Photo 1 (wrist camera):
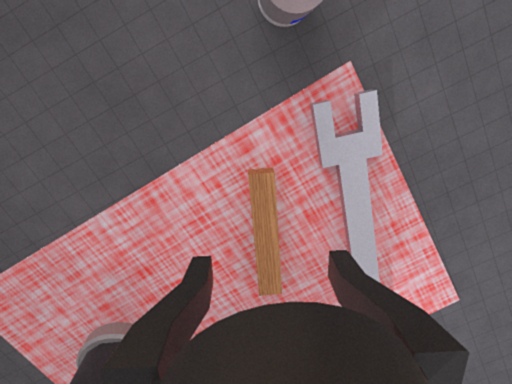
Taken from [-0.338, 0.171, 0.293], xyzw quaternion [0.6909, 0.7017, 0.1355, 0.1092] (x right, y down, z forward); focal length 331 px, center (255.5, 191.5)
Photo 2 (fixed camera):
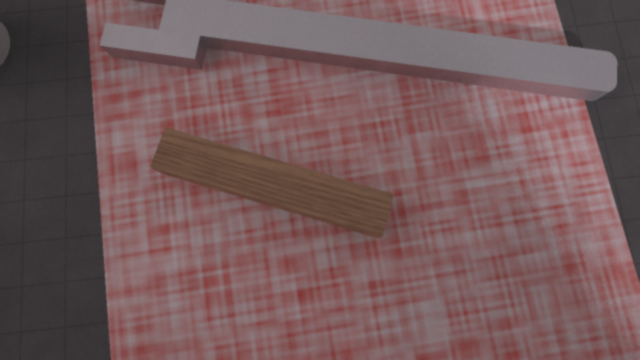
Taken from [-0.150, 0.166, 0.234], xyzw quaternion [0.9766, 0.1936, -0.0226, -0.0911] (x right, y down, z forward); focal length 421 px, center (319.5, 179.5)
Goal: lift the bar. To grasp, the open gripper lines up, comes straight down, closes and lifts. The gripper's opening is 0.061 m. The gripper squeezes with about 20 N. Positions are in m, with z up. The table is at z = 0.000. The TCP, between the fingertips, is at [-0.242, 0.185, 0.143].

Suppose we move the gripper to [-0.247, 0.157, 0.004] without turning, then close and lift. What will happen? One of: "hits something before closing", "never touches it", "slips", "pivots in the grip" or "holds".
hits something before closing

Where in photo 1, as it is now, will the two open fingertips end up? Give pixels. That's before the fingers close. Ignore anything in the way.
[194, 178] and [261, 176]

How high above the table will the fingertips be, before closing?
0.004 m

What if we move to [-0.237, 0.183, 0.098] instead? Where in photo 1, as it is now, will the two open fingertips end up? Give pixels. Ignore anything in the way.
[215, 237] and [307, 233]

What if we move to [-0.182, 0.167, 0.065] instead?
[199, 278] and [275, 274]
